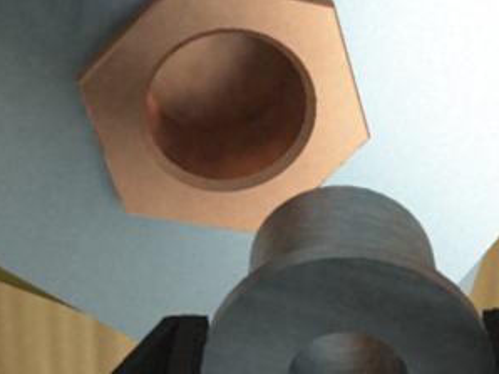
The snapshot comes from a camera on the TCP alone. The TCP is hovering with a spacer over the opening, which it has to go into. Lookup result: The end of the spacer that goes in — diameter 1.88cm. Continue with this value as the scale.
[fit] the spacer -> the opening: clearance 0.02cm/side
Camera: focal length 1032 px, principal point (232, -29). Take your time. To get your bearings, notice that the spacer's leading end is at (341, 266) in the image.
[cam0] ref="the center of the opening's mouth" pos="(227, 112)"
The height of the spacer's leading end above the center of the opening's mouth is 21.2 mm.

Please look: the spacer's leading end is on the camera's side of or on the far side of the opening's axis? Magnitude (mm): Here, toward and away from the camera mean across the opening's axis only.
far side, 9.8 mm
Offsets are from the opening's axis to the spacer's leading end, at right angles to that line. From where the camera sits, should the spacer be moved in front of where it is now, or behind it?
in front
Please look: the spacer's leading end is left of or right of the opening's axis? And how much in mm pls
right, 7.3 mm
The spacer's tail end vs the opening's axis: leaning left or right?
left
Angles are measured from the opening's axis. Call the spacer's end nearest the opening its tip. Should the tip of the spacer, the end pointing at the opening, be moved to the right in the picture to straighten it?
No
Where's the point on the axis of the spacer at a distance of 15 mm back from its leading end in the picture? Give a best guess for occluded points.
(346, 366)
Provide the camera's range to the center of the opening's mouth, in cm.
12.3 cm
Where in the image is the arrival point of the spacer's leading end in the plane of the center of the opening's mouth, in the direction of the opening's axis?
(306, 165)
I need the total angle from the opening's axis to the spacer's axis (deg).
9.6 degrees
